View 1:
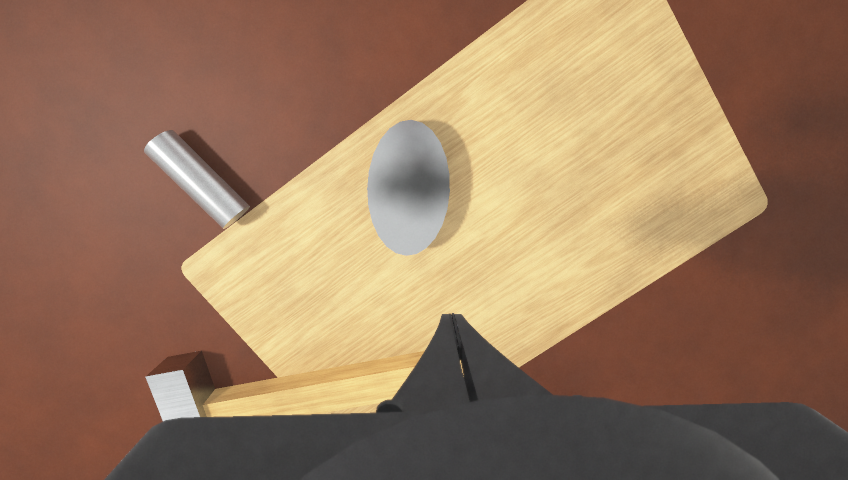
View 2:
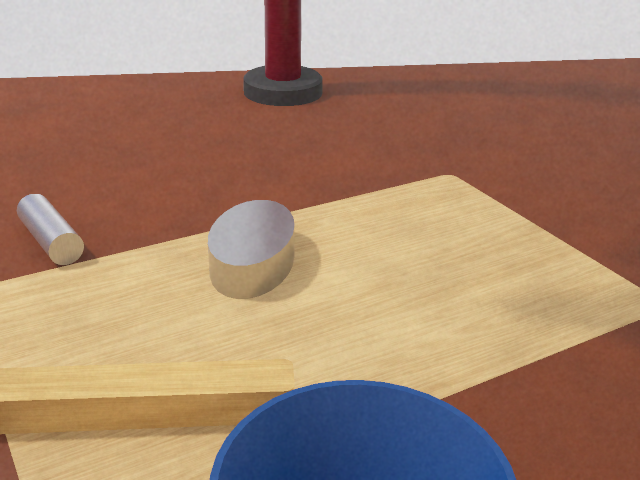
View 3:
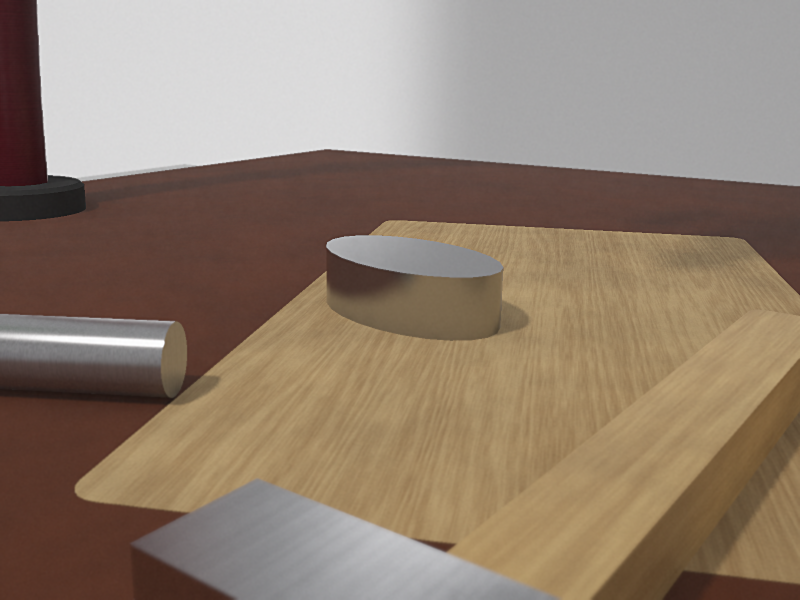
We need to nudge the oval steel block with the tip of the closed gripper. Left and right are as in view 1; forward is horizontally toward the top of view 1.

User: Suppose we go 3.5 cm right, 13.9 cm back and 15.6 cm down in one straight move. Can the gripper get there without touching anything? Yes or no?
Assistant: Yes
